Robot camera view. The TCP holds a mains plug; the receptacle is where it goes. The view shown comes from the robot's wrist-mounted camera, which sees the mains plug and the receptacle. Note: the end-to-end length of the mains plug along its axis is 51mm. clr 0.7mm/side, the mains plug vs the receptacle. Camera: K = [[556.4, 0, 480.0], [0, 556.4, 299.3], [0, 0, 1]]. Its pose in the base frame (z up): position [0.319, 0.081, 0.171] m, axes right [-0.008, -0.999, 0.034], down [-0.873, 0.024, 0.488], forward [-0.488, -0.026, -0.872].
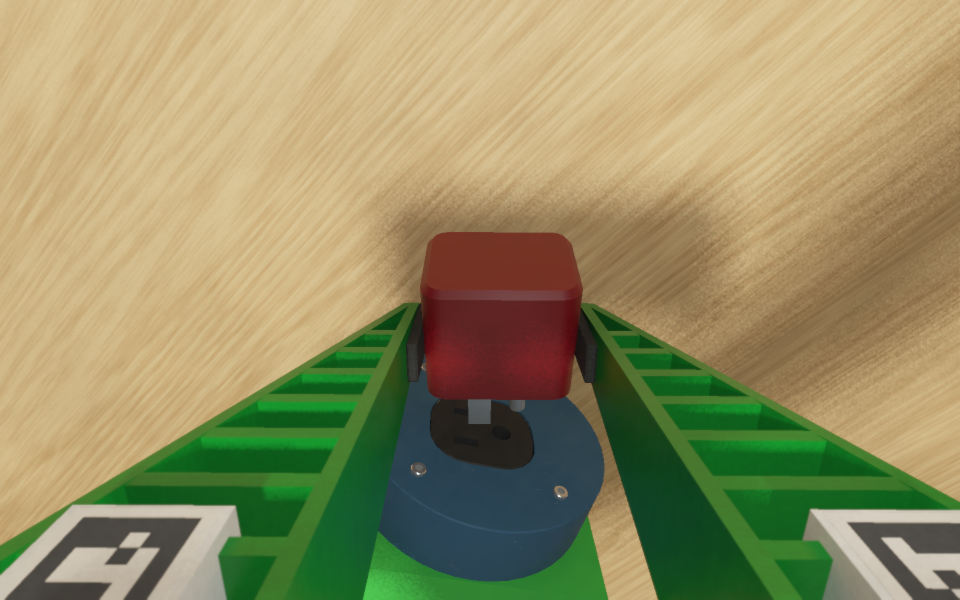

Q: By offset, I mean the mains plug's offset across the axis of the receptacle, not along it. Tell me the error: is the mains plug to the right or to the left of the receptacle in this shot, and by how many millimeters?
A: To the right, 2 millimeters

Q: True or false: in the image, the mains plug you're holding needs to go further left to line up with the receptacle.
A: True

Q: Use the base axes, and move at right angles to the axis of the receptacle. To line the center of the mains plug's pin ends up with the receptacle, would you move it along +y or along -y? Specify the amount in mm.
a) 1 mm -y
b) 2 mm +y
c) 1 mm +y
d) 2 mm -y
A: b

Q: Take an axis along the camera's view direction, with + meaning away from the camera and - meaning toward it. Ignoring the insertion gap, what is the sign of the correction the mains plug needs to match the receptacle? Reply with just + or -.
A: -

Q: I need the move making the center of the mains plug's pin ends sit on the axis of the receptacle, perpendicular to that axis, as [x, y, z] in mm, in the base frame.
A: [0.6, 2.2, 1.2]

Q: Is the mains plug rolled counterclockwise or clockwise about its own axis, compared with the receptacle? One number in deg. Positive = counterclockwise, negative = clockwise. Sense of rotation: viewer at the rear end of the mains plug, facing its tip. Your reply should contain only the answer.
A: -1.6

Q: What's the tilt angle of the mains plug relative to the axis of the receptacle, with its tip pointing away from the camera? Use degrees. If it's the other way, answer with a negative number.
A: +9.8

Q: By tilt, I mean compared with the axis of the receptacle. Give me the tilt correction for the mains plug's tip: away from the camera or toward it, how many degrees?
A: Toward the camera, 9.8°

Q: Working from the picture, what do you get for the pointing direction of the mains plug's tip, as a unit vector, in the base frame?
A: [-0.99, 0.00, -0.10]

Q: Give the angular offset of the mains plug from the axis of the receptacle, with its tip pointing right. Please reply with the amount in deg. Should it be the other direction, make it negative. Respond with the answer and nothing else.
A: +12.9

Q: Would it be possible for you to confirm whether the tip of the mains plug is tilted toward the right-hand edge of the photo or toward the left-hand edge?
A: It is tilted toward the right-hand edge.

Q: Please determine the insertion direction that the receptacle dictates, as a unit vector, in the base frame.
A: [-0.96, 0.27, 0.00]
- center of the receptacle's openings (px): (482, 429)
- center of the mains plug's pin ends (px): (496, 406)
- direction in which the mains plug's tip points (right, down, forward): [0.00, 0.82, 0.57]
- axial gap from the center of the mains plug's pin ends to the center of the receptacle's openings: 8 mm
